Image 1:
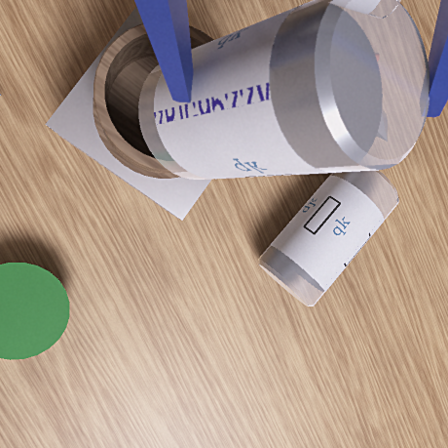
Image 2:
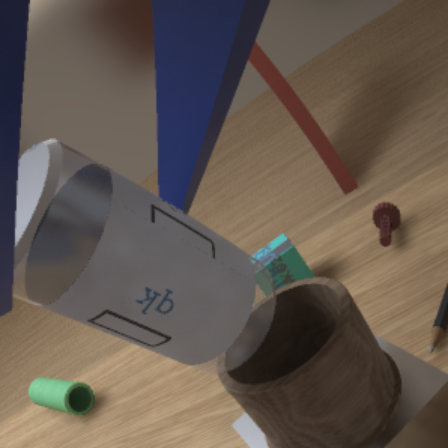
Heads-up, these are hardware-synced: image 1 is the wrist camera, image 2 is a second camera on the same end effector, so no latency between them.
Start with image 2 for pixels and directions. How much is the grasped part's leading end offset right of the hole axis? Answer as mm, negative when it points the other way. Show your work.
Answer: Bottom at (229, 315), hole at (280, 331)
Gap along the axis ≈ 13.5 mm
Pushed straight in, it lands at (253, 346)
Its miss has a component of 30.4 px left
Scale that way ≈ 3.19 px/mm
Offset = 30.4 / 3.19 = 9.5 mm
=> -9.5
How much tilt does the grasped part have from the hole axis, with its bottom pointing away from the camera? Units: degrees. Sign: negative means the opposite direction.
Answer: 19
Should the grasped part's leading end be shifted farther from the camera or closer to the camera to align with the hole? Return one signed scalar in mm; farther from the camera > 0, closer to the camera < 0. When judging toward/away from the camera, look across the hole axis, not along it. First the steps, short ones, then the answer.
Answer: Bottom at (229, 315), hole at (280, 331)
Gap along the axis ≈ 13.5 mm
Pushed straight in, it lands at (253, 346)
Its miss has a component of 4.5 px farther from the camera
Scale that way ≈ 1.68 px/mm
Offset = 4.5 / 1.68 = 2.7 mm
=> -2.7
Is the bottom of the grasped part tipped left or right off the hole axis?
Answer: Right
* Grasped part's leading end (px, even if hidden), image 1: (191, 119)
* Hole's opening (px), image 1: (171, 97)
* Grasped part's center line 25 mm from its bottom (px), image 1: (240, 108)
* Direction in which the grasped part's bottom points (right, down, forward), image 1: [-0.67, -0.05, 0.74]
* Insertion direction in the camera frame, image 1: [-0.30, -0.09, 0.95]
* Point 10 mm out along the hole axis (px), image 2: (263, 307)
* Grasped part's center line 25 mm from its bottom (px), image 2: (169, 284)
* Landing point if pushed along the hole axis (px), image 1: (186, 124)
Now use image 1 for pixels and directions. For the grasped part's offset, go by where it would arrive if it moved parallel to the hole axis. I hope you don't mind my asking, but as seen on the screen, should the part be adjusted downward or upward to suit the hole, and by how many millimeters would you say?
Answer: Upward, 8.8 mm
